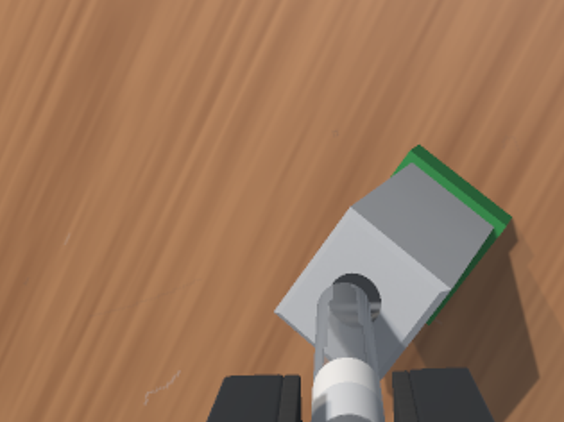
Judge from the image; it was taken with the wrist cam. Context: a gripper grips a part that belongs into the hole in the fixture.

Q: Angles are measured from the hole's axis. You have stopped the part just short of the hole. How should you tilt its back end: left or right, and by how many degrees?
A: Left, 18°
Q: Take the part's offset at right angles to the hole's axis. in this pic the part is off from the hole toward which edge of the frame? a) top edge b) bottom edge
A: b
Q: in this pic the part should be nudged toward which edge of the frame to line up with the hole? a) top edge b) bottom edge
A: a
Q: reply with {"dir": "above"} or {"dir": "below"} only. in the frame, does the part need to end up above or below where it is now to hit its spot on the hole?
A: {"dir": "above"}
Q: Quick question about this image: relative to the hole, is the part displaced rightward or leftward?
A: It's displaced leftward.
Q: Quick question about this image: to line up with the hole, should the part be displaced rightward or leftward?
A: It should be displaced rightward.
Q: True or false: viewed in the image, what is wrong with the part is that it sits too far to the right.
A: False
